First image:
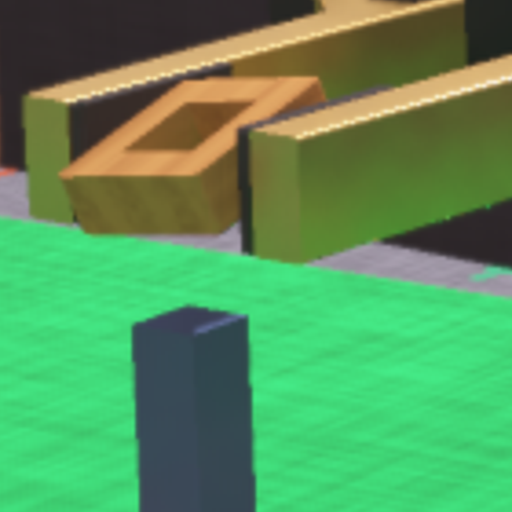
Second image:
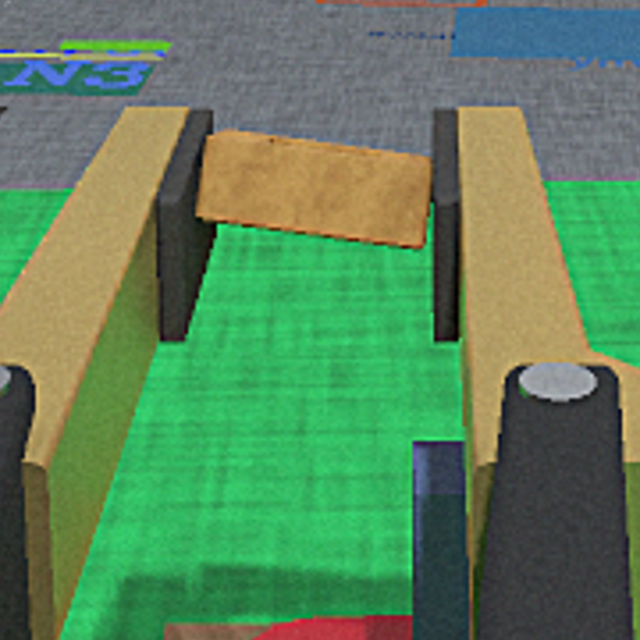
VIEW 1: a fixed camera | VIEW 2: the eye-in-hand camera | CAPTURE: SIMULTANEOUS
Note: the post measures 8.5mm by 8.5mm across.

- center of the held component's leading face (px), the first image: (213, 186)

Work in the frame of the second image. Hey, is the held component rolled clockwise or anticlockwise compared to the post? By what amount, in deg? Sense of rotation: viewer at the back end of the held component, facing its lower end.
1.5° clockwise

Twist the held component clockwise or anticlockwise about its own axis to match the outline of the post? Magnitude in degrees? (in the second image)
1.5° anticlockwise
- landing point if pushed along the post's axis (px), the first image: (221, 360)
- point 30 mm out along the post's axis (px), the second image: (464, 132)

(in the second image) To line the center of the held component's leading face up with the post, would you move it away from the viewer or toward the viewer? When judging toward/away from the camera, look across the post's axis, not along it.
toward

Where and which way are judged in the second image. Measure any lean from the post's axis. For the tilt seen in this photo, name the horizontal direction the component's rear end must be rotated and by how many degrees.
Left, 8.1°

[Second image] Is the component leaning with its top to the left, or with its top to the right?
Top to the right

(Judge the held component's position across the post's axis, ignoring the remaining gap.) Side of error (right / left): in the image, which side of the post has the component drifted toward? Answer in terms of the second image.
Left

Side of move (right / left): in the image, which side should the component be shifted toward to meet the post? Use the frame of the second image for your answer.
Right
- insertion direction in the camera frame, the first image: [0.00, 0.99, 0.16]
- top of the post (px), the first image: (189, 319)
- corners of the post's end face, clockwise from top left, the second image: (412, 441), (508, 439), (515, 493), (414, 494)

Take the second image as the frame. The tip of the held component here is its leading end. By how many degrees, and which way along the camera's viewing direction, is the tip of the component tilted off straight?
18.0° toward the camera
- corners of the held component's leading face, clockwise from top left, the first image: (80, 236), (207, 138), (345, 136), (221, 237)
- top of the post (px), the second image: (462, 466)
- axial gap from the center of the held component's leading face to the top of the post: 18 mm
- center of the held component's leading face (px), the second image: (314, 225)
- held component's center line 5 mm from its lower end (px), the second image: (321, 168)
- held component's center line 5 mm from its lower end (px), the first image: (195, 142)
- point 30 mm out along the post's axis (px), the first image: (177, 38)
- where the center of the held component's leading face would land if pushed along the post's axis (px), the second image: (316, 412)

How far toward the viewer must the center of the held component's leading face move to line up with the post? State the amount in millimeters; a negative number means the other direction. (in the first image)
-16

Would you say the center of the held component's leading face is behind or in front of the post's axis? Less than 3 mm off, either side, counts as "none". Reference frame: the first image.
in front
